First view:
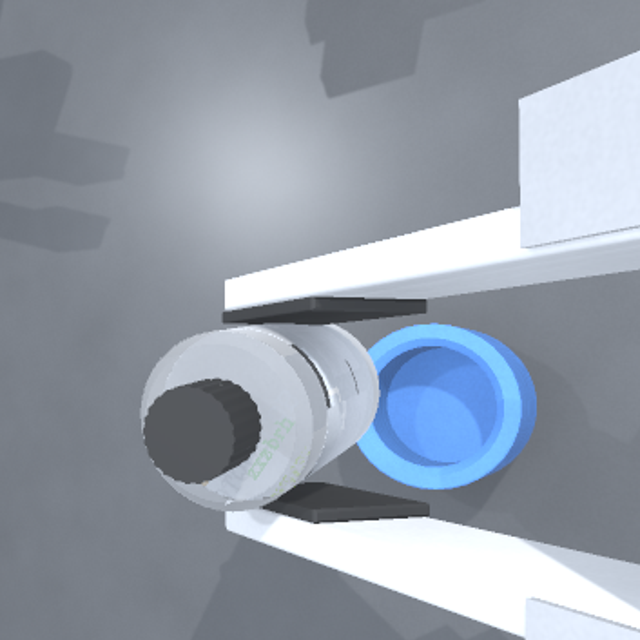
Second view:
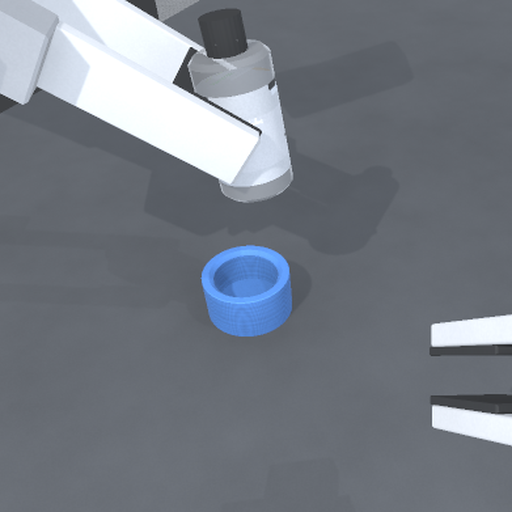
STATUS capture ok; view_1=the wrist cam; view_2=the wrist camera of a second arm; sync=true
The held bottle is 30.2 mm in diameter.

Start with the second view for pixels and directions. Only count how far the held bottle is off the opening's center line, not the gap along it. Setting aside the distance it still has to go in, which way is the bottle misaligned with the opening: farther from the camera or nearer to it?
Nearer

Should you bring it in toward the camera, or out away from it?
Out away from it

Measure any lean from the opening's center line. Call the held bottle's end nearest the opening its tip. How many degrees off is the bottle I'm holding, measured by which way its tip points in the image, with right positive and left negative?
5°

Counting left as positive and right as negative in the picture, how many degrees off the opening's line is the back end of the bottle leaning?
5°

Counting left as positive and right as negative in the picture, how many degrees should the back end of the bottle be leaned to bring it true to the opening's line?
-5°

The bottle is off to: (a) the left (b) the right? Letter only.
b

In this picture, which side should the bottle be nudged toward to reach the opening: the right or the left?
It should be nudged toward the left.

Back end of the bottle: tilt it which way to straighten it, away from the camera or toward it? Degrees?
Toward the camera, 6°

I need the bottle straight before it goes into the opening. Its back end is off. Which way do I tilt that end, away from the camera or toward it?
Toward the camera.

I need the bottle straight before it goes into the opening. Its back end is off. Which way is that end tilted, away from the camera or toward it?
Away from the camera.
